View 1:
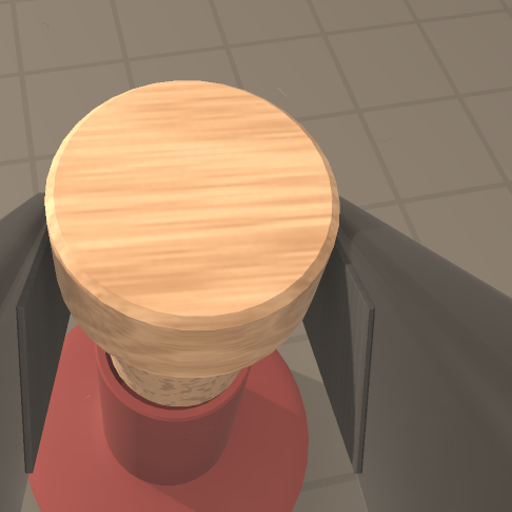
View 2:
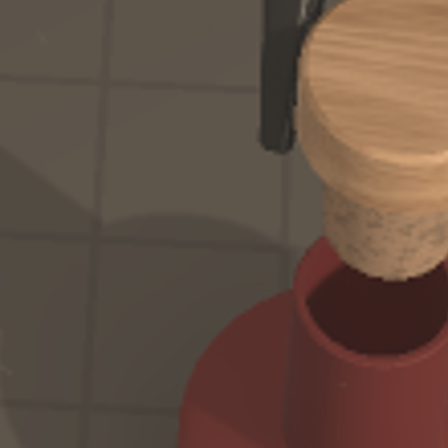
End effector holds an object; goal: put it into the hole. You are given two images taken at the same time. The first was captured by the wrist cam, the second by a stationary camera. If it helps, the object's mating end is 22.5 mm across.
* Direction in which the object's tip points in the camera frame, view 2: [0.00, 0.68, 0.73]
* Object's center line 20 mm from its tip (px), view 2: [399, 146]
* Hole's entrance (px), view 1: [174, 339]
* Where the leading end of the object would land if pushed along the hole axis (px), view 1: [174, 368]
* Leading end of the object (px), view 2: [390, 220]
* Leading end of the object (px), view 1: [177, 336]
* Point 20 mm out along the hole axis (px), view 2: [387, 220]
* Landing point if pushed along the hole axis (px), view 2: [384, 265]
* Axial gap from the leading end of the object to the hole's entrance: 0.0126 m
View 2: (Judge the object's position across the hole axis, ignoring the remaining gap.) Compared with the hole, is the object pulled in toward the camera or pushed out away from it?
Pushed out
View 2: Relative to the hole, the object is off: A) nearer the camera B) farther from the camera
B
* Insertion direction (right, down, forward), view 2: [0.00, 0.68, 0.73]
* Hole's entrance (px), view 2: [378, 291]
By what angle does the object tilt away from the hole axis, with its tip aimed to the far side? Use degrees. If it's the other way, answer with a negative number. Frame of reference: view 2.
0
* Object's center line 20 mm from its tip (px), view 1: [184, 273]
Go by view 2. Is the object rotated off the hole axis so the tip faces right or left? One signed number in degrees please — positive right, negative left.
0
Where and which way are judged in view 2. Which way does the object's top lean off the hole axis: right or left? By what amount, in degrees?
0°
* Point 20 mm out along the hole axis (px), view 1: [179, 283]
